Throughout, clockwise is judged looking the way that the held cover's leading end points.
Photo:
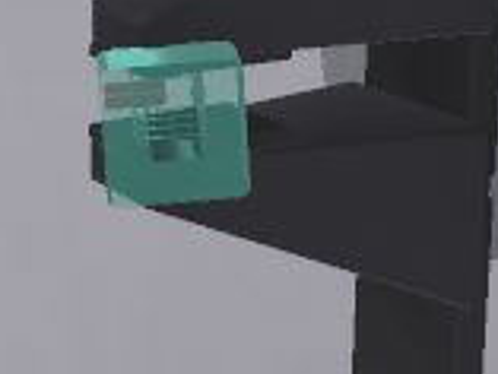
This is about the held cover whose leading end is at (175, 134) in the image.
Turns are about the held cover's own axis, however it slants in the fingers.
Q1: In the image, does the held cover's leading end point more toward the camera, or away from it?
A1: Toward
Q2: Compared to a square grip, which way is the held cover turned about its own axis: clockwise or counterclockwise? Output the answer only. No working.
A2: Clockwise
